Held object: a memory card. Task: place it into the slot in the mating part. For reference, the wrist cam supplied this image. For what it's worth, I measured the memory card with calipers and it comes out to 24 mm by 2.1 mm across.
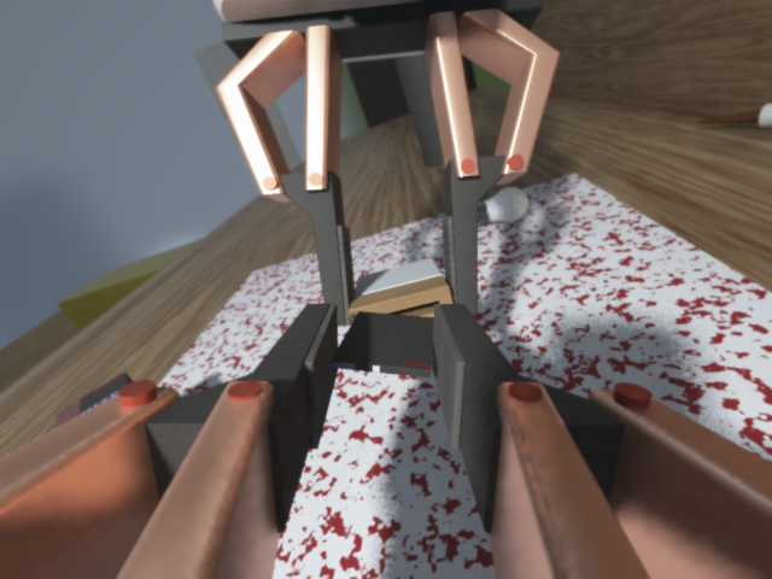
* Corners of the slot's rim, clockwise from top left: (363,319), (439,300), (441,310), (366,328)
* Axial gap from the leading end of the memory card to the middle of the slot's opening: 4.2 mm

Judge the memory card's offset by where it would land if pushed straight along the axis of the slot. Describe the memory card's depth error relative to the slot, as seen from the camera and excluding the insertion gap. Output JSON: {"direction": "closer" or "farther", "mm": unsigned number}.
{"direction": "closer", "mm": 1.0}

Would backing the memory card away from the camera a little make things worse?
No
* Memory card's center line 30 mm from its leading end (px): (381,365)
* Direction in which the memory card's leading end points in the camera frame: [0.14, -0.32, 0.94]
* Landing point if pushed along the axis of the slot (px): (395,312)
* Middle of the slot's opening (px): (402,314)

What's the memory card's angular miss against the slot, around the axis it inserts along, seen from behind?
17 degrees clockwise

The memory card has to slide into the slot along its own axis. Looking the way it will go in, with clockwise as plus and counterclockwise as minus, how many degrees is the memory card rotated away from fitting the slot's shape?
+17°

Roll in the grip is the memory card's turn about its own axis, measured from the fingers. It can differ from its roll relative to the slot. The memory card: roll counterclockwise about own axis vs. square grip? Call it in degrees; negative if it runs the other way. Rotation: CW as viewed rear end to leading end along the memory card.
-1

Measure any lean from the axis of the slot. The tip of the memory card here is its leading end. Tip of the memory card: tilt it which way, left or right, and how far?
8° to the left

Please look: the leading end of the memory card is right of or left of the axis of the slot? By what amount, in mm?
Left, 2.1 mm

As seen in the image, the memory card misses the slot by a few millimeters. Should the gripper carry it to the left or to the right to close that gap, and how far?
To the right, 2.1 mm

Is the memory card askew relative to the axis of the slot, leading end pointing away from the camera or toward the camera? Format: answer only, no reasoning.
Toward
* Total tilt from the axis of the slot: 9°
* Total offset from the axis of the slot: 2.3 mm
